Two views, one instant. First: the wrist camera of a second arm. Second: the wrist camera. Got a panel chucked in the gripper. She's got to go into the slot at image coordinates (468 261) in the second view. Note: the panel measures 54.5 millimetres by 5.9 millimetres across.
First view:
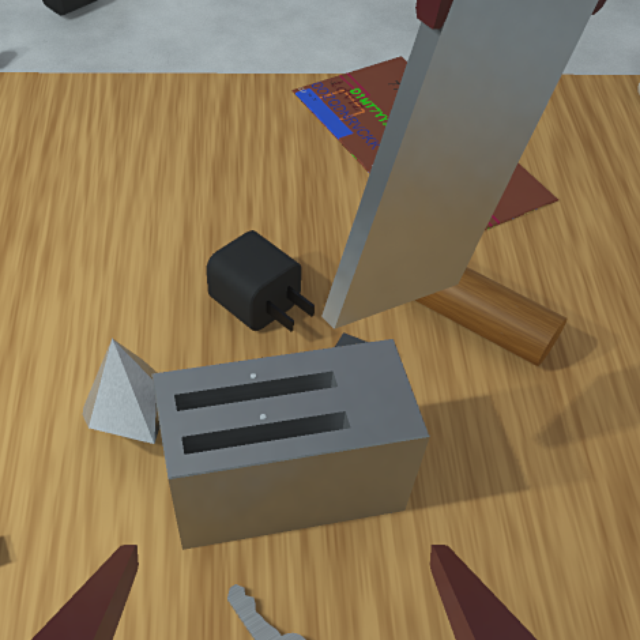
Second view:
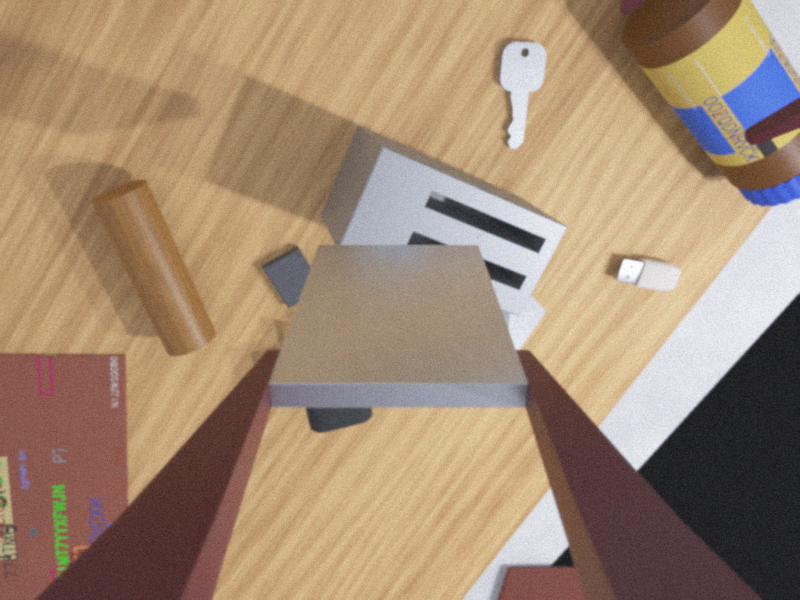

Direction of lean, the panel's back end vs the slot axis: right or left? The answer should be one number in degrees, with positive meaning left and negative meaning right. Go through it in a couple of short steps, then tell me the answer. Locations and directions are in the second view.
Tip at (398, 252)
50 mm back along its center line: (398, 308)
If it were straight, that would be at (440, 309)
The difference has a component of 40.6 px left
At about 3.49 px/mm, that's 40.6 / 3.49 = 11.6 mm
Its back end leans asin(11.6 / 50) = 13° that way, so its tip points right
Answer: +13
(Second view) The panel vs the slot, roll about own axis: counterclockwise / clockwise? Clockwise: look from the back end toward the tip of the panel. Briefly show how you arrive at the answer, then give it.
Across its tip, its midline runs from (319, 252) to (477, 252)
Matched to the slot, that would run from (325, 220) to (469, 284)
So it's rolled about 25° counterclockwise
Answer: counterclockwise
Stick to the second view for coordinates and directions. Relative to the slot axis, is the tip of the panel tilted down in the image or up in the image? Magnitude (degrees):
down, 1 degree
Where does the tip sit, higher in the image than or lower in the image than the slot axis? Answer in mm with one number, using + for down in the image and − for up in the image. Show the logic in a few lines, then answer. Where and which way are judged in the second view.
Tip at (398, 252), slot at (468, 261)
Gap along the axis ≈ 36.1 mm
Pushed straight in, it lands at (376, 223)
Its miss has a component of 45.4 px up in the image
Scale that way ≈ 2.37 px/mm
Offset = 45.4 / 2.37 = 19.2 mm
Answer: -19.2
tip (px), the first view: (393, 300)
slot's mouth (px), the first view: (256, 390)
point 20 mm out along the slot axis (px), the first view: (256, 351)
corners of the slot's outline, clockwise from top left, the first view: (174, 394), (333, 371), (337, 386), (176, 411)
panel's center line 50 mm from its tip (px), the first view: (458, 146)
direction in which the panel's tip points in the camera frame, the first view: [-0.22, 0.60, 0.77]
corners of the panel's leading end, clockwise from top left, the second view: (318, 244), (478, 244), (477, 261), (319, 261)
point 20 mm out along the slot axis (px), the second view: (485, 278)
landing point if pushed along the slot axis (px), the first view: (377, 374)
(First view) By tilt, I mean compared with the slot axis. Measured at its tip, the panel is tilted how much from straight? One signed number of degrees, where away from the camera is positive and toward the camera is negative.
-8°
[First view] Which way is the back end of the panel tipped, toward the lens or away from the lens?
Away from the lens
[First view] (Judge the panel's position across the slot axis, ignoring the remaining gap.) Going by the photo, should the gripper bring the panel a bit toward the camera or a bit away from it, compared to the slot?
A bit toward the camera, 12.1 mm.
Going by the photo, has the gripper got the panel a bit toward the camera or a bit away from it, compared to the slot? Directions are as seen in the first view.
A bit away from the camera, 12.1 mm.
